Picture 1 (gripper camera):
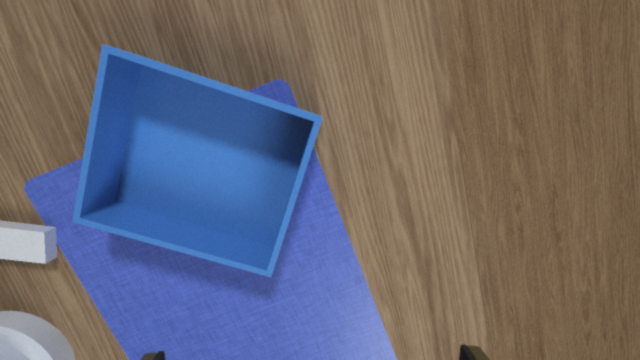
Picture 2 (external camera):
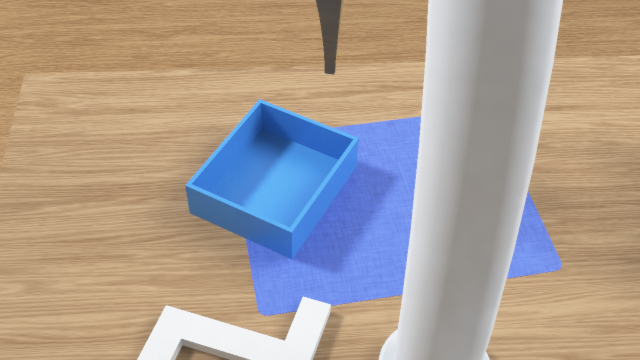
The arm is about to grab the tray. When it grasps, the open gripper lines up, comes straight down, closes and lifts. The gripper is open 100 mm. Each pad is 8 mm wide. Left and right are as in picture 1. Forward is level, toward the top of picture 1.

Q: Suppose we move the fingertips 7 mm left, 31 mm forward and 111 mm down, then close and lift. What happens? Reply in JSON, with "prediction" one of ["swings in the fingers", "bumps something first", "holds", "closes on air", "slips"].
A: {"prediction": "holds"}

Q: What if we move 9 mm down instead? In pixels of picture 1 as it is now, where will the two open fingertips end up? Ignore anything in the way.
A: (177, 341) and (447, 335)

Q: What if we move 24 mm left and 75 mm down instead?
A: (182, 258) and (357, 256)
